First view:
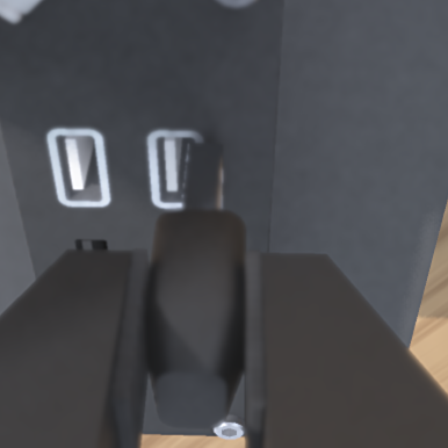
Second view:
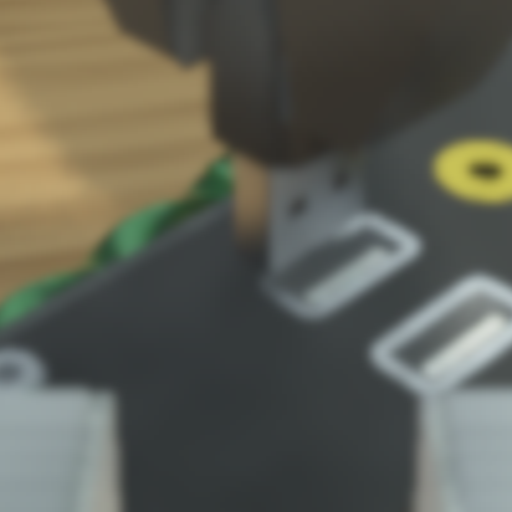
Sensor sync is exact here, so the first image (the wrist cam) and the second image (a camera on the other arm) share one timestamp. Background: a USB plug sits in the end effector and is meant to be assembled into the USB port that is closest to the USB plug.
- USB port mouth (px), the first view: [177, 171]
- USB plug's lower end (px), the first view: [205, 174]
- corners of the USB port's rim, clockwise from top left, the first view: [155, 136], [195, 136], [197, 203], [160, 202]
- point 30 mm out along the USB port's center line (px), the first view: [155, 391]
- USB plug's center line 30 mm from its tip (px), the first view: [191, 400]
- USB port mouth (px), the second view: [340, 264]
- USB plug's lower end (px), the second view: [300, 235]
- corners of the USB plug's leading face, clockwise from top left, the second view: [234, 254], [328, 197], [364, 217], [270, 277]
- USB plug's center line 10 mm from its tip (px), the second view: [301, 143]
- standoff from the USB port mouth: 1.5 mm
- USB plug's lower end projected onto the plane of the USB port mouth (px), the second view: [300, 249]
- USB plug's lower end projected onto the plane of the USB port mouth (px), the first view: [206, 166]

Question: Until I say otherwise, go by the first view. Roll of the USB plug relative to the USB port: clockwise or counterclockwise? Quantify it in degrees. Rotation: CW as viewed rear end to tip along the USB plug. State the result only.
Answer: 0 deg

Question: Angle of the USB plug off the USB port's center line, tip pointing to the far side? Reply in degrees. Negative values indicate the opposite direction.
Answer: 1

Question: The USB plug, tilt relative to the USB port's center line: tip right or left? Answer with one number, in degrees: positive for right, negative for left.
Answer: 0

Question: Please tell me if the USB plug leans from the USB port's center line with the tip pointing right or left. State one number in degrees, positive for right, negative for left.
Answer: 0

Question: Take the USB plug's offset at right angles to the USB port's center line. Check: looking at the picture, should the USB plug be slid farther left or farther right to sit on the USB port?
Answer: Farther left

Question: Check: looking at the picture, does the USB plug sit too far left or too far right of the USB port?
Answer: Too far right

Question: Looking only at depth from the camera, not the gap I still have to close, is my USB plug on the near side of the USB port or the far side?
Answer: It's on the near side.

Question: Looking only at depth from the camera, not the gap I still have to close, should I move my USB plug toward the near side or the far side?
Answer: Toward the far side.
